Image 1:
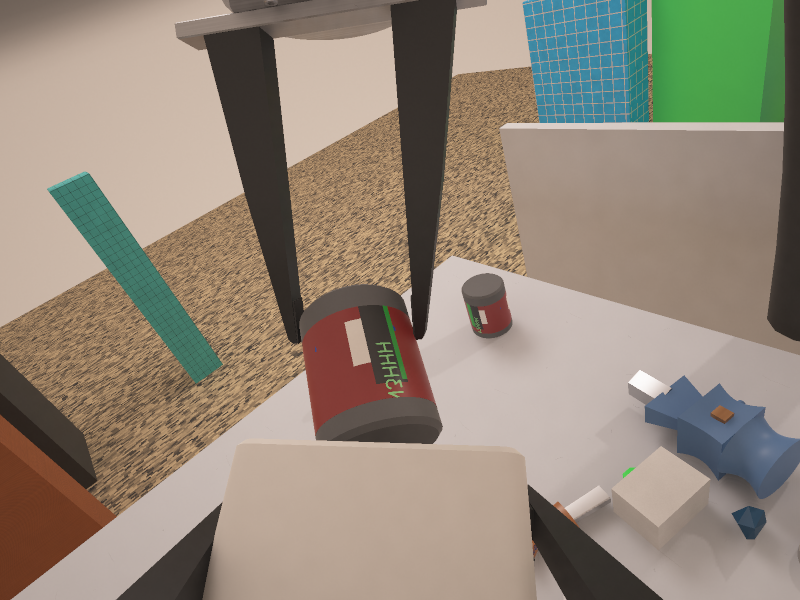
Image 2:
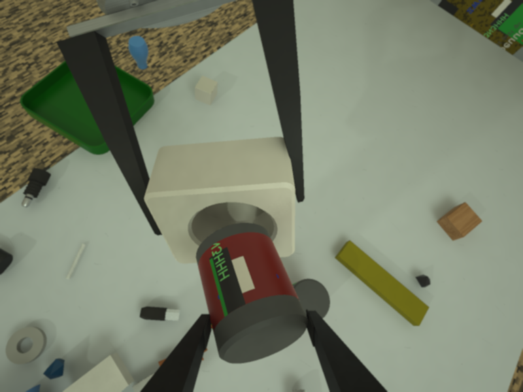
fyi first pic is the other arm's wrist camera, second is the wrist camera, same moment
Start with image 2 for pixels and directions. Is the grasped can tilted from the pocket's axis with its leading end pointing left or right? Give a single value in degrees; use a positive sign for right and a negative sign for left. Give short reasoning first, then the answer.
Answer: Leading end at [233, 246]
50 mm back along its center line: [259, 324]
If it were straight, that would be at [230, 330]
The difference has a component of 29.3 px right
At about 1.99 px/mm, that's 29.3 / 1.99 = 14.7 mm
Its rear end leans asin(14.7 / 50) = 17° that way, so its leading end points left
=> -17
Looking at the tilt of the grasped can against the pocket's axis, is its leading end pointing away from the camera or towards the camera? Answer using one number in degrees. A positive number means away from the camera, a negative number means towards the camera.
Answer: 3
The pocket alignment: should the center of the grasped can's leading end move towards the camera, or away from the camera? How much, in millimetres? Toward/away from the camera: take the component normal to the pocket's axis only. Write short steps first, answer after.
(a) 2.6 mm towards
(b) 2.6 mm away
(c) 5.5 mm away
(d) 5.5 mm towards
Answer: Image 2: leading end at [233, 246], pocket at [233, 231]
Image 1: leading end at [383, 448], pocket at [379, 472]
Let g be the gap along the axis, d the offset away from image 2's camera, and s the offset to the right in image 2
s ≈ 0.4 mm
In image 2 it looks 8.8 mm out along the axis: 0.81 g + 0.59 d = 8.8
In image 1 it looks 8.2 mm out along the axis: 0.98 g - 0.21 d - 0.07 s = 8.2
Solving: g = 9.0 mm, d = 2.6 mm
=> a
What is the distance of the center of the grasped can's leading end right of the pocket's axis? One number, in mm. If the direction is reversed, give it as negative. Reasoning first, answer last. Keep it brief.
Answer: Leading end at [233, 246], pocket at [233, 231]
Gap along the axis ≈ 9.0 mm
Pushed straight in, it lands at [233, 234]
Its miss has a component of 0.6 px right
Scale that way ≈ 1.6 px/mm
Offset = 0.6 / 1.6 = 0.4 mm
=> 0.4
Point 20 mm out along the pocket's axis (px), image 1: [384, 416]
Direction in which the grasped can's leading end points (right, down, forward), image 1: [0.23, 0.79, -0.56]
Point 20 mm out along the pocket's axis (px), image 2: [232, 259]
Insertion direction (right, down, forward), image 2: [-0.03, -0.73, 0.68]
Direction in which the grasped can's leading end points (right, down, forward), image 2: [-0.32, -0.68, 0.66]
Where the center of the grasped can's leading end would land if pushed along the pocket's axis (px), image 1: [381, 474]
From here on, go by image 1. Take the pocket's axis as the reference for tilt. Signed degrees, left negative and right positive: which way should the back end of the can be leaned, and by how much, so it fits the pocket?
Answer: +17°
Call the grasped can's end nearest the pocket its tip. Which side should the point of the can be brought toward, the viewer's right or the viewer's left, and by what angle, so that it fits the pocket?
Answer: The viewer's left, 17°
